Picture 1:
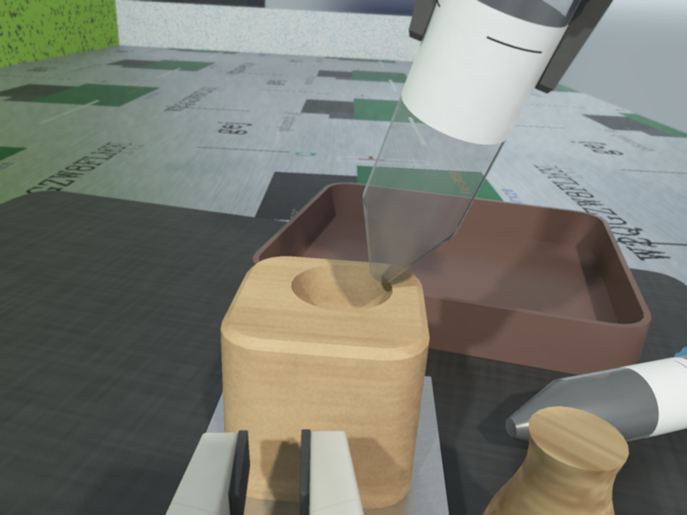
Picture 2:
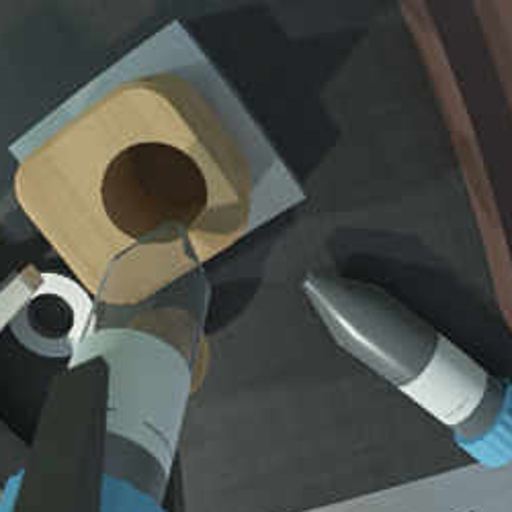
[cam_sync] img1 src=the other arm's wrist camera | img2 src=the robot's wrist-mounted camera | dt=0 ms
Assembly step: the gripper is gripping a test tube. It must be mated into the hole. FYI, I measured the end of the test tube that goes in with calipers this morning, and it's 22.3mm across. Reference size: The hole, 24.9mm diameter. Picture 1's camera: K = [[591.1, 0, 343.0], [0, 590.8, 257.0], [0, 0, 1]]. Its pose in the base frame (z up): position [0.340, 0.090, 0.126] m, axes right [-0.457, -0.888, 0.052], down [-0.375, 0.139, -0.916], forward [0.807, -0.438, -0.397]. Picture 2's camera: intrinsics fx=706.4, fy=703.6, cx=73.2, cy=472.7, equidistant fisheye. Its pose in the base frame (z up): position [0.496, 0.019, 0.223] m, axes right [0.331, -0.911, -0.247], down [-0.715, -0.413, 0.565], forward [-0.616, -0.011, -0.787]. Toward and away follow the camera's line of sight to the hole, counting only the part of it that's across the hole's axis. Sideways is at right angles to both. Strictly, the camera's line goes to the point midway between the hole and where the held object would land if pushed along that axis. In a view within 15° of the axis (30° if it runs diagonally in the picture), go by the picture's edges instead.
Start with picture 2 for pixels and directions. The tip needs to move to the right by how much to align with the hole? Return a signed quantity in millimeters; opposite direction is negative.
-8.2
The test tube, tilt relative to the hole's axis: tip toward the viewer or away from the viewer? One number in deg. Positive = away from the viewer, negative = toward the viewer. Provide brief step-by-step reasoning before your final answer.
Tip at (173, 230)
50 mm back along its center line: (124, 394)
If it were straight, that would be at (137, 309)
The difference has a component of 89.2 px away from the viewer
At about 5.13 px/mm, that's 89.2 / 5.13 = 17.4 mm
Its tail end leans asin(17.4 / 50) = 20° that way, so its tip points toward the viewer
Answer: -20
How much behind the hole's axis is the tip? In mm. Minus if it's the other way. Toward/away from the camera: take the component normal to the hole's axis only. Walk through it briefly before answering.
Picture 2: tip at (173, 230), hole at (153, 193)
Picture 1: tip at (381, 274), hole at (342, 286)
Let g be the gap along the axis, d the offset away from picture 2's camera, and s the offset to the right in picture 2
s ≈ 8.2 mm
In picture 2 it looks 4.4 mm out along the axis: 0.26 g + 0.96 d - 0.09 s = 4.4
In picture 1 it looks 3.4 mm out along the axis: 0.9 g - 0.41 d + 0.17 s = 3.4
Solving: g = 4.2 mm, d = 4.2 mm
Answer: 4.2
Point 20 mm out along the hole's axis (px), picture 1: (346, 209)
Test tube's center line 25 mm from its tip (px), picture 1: (419, 191)
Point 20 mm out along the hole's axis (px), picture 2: (139, 213)
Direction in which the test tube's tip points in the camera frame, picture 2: [0.27, -0.82, 0.51]
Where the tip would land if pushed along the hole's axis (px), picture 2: (176, 226)
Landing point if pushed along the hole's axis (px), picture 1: (379, 289)
